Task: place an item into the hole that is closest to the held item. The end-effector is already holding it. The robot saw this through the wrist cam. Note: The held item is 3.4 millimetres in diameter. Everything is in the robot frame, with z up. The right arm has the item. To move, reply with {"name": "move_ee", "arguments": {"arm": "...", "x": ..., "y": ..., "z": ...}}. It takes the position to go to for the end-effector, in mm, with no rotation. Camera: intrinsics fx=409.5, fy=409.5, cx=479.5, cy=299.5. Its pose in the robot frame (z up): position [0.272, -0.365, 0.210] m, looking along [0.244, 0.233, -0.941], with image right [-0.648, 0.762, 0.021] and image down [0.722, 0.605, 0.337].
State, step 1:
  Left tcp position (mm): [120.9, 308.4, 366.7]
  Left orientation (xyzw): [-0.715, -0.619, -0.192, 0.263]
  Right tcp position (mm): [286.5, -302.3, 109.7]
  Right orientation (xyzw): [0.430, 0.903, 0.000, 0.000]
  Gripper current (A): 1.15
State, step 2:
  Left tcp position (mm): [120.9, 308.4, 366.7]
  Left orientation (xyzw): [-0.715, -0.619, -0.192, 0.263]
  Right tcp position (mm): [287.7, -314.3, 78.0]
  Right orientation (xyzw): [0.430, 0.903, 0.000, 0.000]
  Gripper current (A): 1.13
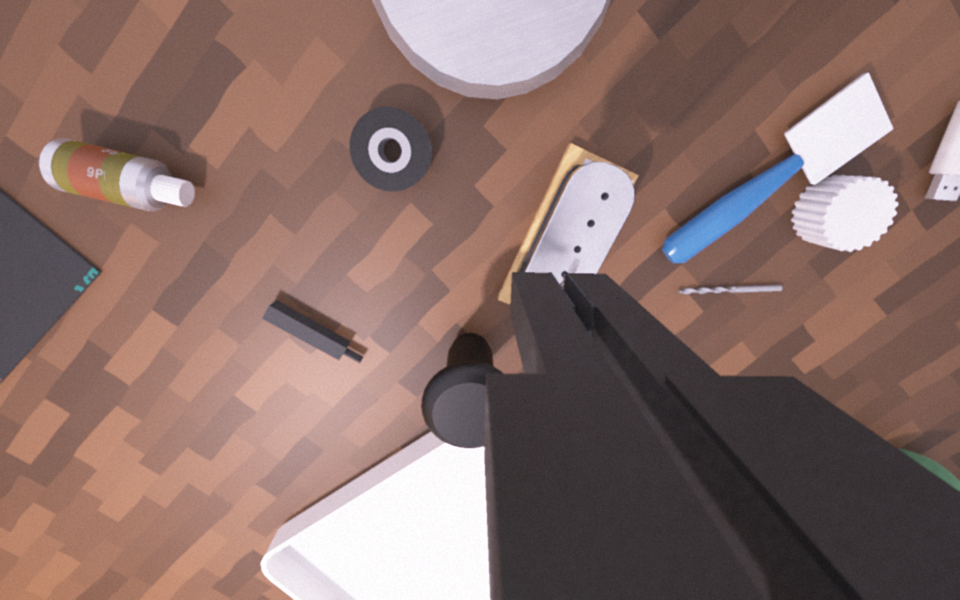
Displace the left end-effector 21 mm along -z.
{"name": "move_ee", "arguments": {"arm": "left", "x": 120.9, "y": 308.4, "z": 345.7}}
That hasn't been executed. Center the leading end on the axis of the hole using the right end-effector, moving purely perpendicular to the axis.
{"name": "move_ee", "arguments": {"arm": "right", "x": 283.5, "y": -313.9, "z": 78.0}}
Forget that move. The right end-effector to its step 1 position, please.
{"name": "move_ee", "arguments": {"arm": "right", "x": 286.5, "y": -302.3, "z": 109.7}}
